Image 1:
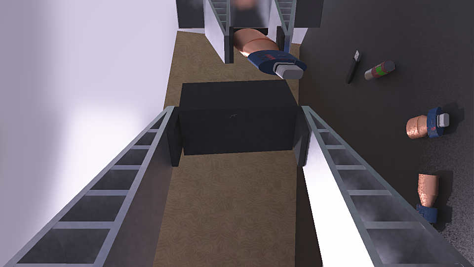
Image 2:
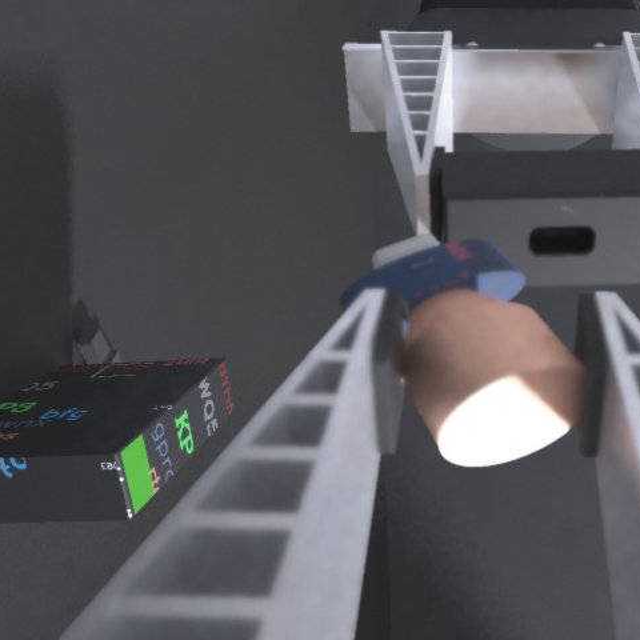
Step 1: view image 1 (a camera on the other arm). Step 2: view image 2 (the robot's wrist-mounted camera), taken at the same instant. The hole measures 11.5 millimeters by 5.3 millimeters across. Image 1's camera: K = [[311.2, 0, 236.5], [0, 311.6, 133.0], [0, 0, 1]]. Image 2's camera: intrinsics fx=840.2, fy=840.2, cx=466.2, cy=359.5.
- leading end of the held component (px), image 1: (293, 74)
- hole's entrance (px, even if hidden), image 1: (231, 101)
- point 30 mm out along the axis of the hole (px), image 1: (227, 70)
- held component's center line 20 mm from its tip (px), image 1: (271, 57)
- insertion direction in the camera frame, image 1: [0.08, 0.57, -0.82]
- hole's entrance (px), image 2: (561, 241)
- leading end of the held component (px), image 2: (404, 253)
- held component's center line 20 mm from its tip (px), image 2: (444, 310)
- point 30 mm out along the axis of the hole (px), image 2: (587, 330)
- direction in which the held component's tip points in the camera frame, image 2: [-0.35, -0.51, 0.79]
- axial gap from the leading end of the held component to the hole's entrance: 13 mm
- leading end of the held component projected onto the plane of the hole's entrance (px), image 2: (405, 220)
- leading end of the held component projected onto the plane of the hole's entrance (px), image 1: (300, 87)
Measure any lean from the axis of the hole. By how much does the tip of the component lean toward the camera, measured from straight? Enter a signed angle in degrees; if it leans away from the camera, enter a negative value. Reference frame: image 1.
-7°
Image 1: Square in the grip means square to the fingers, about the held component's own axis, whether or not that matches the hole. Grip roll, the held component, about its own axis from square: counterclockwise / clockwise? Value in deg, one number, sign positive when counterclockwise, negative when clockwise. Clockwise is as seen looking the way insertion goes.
11
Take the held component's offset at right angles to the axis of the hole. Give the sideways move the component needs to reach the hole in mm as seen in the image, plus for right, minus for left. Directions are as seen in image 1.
-28 mm
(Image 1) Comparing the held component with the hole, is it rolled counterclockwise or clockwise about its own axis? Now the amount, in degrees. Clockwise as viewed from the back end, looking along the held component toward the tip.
11 deg counterclockwise
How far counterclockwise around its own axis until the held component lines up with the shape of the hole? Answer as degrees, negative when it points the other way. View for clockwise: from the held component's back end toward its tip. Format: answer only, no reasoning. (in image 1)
-11
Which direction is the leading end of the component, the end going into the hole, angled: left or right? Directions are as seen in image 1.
right
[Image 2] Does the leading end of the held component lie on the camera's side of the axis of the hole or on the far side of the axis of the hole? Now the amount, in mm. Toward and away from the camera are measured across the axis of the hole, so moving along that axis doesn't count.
8 mm to the camera's side
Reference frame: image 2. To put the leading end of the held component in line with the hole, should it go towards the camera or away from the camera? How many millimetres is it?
8 mm away
